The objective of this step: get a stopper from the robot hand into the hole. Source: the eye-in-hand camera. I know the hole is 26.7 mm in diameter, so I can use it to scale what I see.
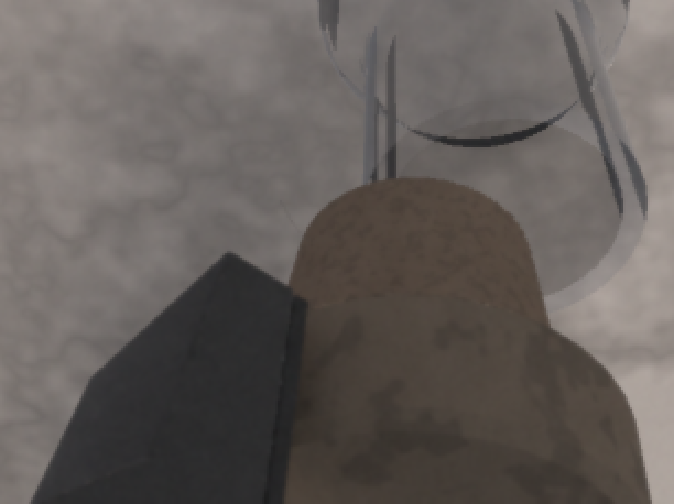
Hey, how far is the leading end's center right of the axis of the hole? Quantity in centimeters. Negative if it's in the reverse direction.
-1.0

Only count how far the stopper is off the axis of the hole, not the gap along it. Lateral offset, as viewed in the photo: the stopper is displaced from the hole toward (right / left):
Left

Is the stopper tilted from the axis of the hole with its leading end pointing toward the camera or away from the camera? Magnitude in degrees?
toward, 2°

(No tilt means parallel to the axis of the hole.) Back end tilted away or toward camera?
away

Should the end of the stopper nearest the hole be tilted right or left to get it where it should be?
left

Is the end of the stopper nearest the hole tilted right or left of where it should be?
right

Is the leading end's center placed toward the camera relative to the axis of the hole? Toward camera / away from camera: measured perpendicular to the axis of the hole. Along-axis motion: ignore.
yes

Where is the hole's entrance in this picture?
[504, 215]

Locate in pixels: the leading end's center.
[414, 266]

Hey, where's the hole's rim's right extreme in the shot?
[623, 205]

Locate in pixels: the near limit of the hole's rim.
[498, 119]

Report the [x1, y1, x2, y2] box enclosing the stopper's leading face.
[298, 177, 531, 346]

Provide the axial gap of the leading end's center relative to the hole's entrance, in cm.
1.1 cm

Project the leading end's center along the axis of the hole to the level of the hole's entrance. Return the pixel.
[412, 185]

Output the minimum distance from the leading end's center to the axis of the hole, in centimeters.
1.1 cm

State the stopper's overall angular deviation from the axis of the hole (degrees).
3°
